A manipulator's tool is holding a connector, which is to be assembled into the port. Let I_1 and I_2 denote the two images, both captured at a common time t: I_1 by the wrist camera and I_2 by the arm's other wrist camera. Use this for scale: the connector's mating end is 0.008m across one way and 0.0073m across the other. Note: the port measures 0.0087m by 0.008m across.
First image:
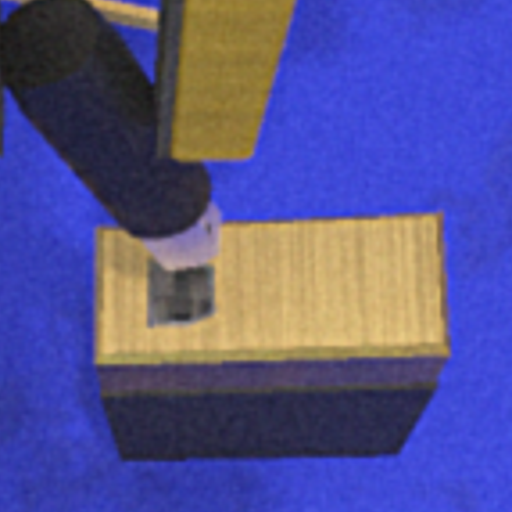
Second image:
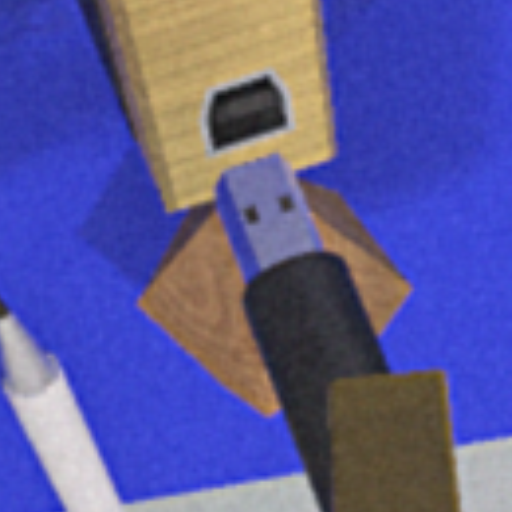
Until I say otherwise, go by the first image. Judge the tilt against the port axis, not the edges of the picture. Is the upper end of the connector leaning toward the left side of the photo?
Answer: Yes
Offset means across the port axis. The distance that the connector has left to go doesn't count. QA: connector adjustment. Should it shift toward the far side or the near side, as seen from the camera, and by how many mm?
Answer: Near side, 2.7 mm
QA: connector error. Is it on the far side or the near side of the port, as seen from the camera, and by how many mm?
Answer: Far side, 2.7 mm
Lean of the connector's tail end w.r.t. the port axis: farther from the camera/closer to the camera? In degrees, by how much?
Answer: farther, 1°
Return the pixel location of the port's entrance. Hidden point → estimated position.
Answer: [181, 291]
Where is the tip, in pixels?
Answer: [193, 238]
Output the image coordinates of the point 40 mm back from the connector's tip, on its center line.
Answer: [73, 78]
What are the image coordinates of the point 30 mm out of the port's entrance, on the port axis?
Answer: [173, 191]
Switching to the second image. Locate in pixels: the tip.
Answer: [251, 177]
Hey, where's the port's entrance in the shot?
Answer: [245, 111]
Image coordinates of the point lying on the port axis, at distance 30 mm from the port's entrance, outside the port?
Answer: [345, 319]
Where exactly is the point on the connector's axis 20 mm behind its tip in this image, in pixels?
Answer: [320, 353]
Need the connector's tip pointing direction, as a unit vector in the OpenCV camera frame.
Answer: [-0.34, -0.90, 0.29]
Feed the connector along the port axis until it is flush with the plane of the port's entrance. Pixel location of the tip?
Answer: [217, 106]
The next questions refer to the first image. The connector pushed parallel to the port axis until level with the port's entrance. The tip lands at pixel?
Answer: [195, 272]
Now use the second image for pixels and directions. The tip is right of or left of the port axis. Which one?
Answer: left
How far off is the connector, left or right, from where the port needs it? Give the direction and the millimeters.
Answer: 2.4 mm left
